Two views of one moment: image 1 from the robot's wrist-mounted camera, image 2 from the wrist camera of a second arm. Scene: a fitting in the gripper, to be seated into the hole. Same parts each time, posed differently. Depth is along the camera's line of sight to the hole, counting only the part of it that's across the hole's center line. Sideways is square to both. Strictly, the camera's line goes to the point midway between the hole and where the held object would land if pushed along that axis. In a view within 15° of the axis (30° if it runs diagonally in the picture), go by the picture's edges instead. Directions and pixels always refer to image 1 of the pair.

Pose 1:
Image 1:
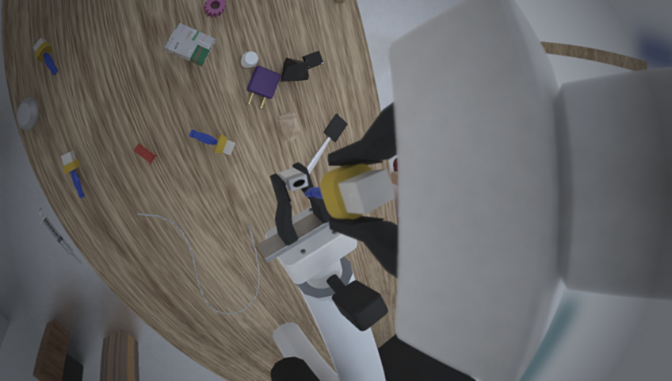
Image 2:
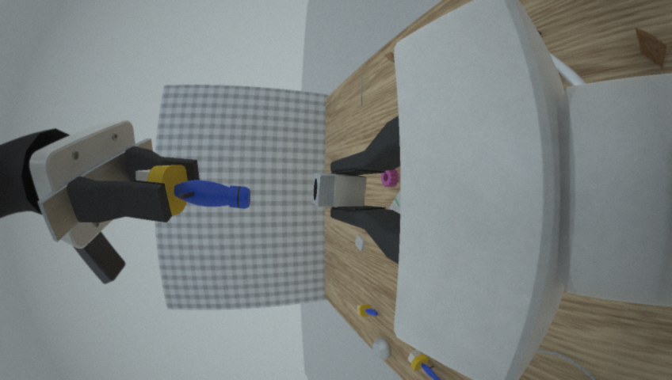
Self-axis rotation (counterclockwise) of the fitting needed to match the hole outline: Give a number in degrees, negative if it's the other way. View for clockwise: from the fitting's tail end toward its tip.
-0.9

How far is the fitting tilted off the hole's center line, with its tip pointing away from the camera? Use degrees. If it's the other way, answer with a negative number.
14.0

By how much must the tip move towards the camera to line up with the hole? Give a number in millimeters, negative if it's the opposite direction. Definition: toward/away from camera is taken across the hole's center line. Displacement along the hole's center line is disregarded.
-7.3

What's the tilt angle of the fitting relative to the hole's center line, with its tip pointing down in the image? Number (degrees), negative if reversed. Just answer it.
13.5

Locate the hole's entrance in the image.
(299, 183)

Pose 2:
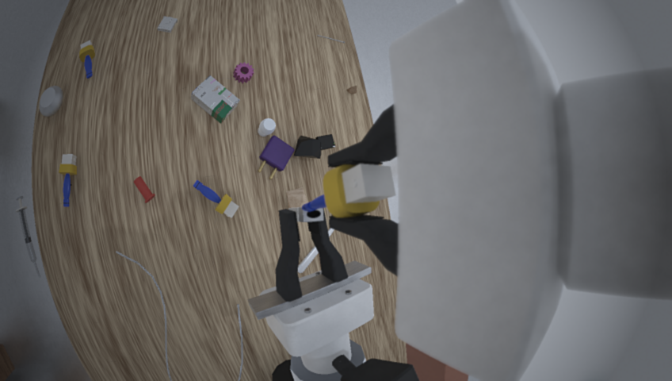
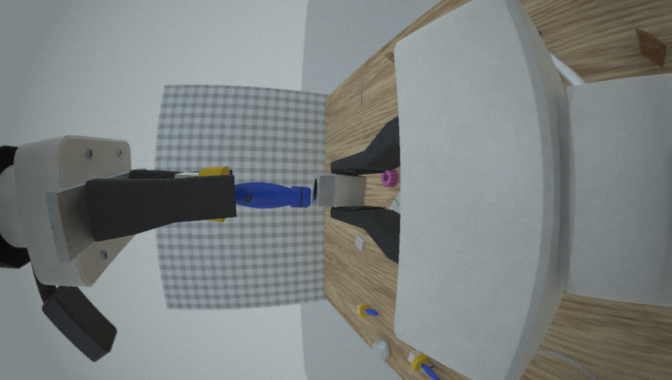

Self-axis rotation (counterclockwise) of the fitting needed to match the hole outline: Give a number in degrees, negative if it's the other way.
0.0

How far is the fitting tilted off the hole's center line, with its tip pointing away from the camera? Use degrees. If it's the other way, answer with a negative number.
0.0

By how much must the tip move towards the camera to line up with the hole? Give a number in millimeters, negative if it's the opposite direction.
-4.6

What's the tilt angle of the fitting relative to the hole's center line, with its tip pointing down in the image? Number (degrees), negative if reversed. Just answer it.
8.4

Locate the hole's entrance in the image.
(313, 213)

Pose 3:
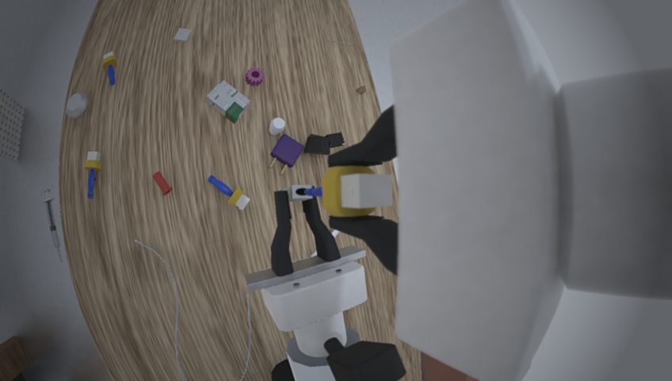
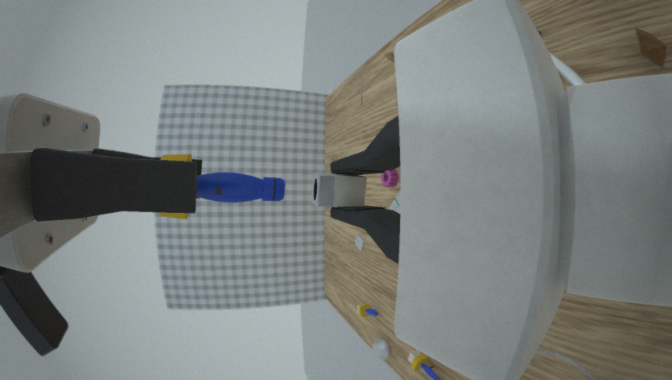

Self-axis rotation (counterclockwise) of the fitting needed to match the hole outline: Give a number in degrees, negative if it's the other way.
-0.7

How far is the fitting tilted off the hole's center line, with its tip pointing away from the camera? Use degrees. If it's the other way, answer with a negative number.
-0.3

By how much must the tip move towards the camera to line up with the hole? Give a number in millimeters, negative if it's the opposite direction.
-0.7

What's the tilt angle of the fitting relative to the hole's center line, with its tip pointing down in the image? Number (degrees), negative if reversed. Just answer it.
-6.5

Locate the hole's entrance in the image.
(302, 191)

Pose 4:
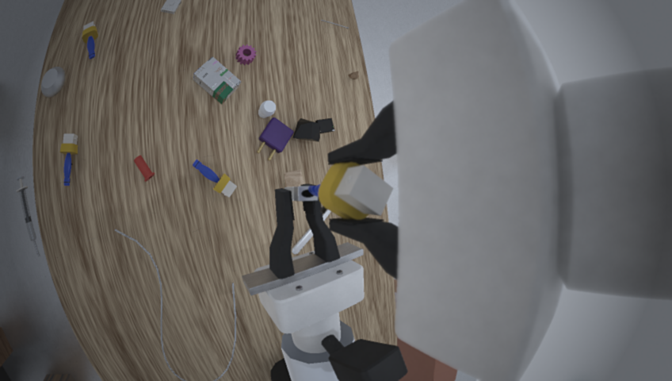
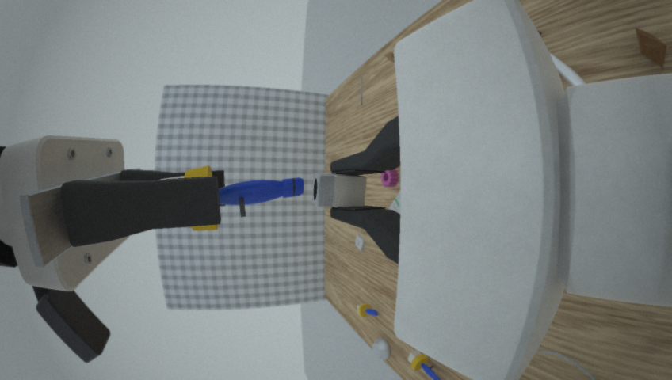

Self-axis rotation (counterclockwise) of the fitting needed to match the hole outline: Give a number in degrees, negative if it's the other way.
31.5

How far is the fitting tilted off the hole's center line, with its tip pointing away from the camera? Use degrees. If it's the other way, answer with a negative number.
8.1

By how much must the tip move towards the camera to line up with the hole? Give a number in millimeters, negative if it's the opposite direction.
1.0

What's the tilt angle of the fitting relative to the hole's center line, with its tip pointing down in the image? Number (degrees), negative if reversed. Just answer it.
-0.5

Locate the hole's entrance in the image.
(308, 193)

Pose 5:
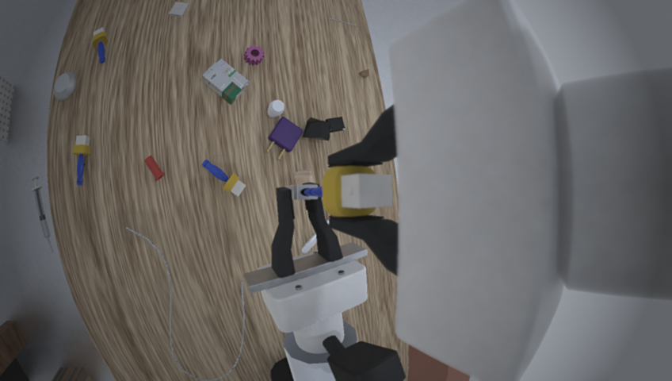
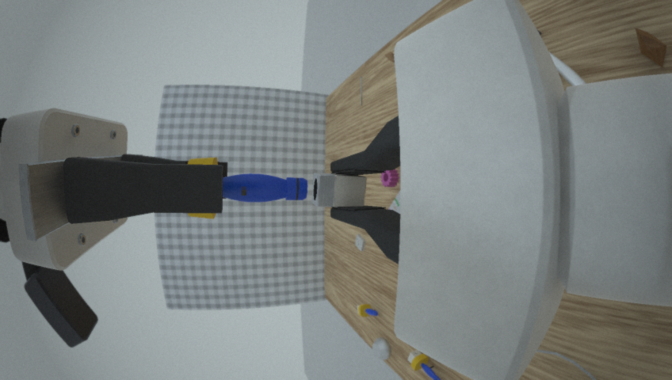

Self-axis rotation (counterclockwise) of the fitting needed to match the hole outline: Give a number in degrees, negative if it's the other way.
0.0

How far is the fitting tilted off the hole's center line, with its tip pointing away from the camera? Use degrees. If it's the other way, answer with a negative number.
0.0

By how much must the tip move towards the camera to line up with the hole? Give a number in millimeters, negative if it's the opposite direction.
0.0

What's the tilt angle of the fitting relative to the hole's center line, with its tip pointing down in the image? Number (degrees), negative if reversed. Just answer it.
0.0

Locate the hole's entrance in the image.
(307, 192)
